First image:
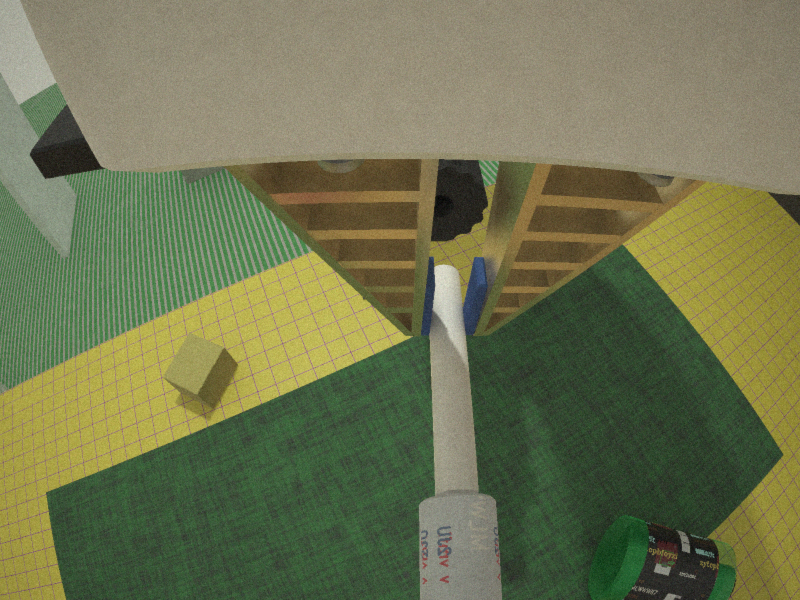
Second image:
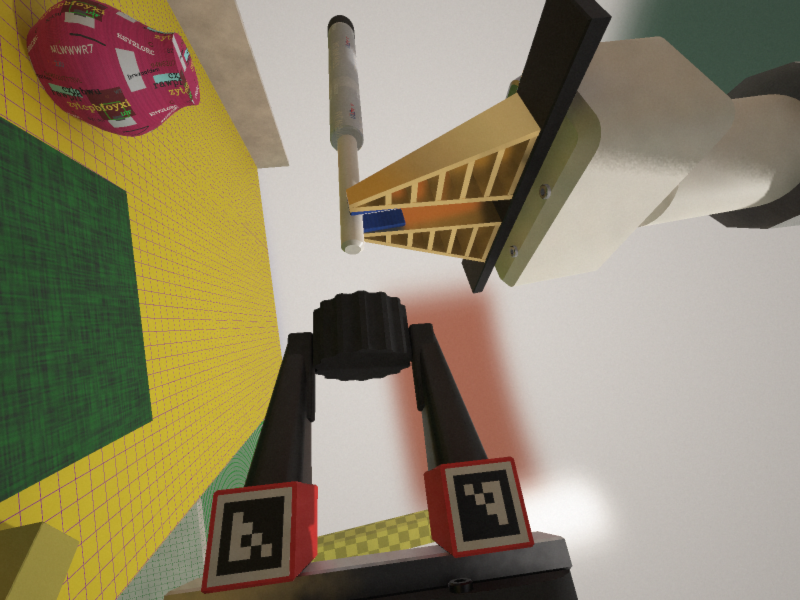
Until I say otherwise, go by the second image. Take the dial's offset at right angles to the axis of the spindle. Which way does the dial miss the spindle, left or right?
right
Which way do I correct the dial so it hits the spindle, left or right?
left
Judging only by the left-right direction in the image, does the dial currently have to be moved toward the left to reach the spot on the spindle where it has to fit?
Yes
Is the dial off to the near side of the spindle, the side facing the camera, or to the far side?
near
